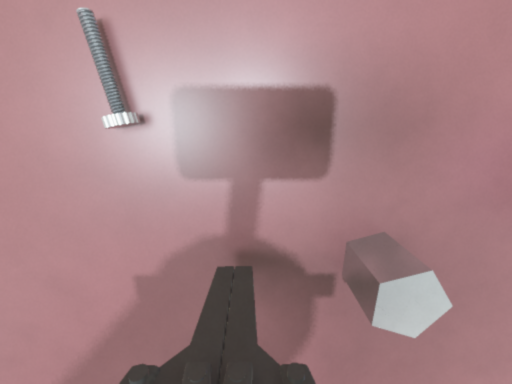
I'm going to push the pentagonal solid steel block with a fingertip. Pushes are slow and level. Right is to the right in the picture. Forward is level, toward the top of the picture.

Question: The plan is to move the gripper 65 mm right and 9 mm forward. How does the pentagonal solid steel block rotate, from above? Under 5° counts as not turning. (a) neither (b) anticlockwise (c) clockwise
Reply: c
